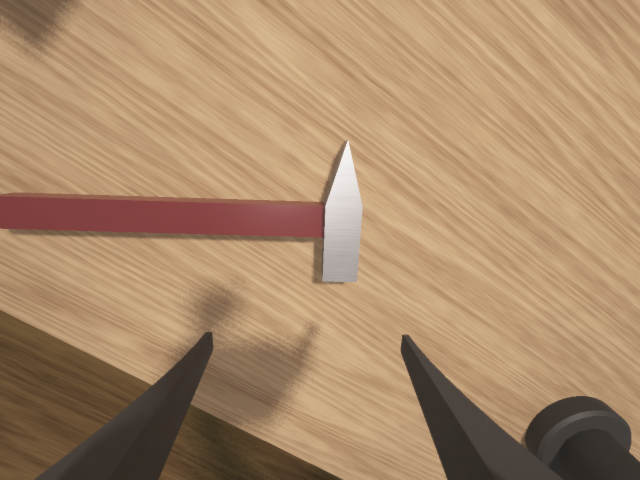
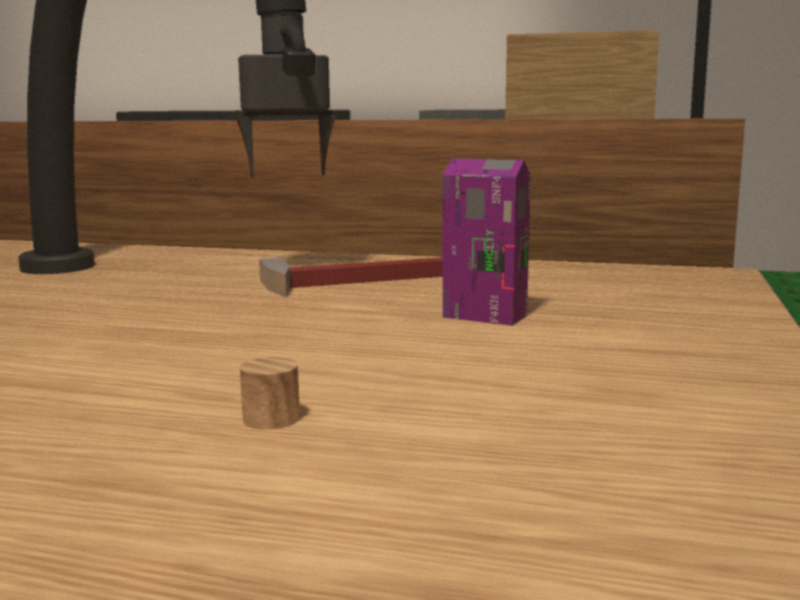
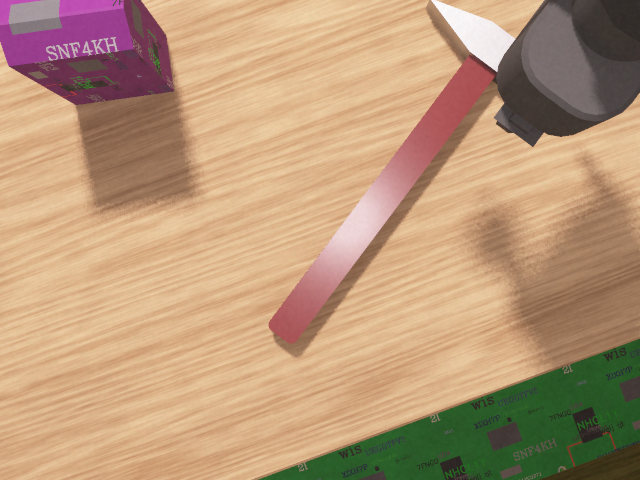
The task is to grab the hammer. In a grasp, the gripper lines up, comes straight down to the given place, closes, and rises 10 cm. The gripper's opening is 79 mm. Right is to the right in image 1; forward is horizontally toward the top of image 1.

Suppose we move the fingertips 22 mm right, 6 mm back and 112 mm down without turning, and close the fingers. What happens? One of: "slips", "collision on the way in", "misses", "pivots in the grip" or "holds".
holds
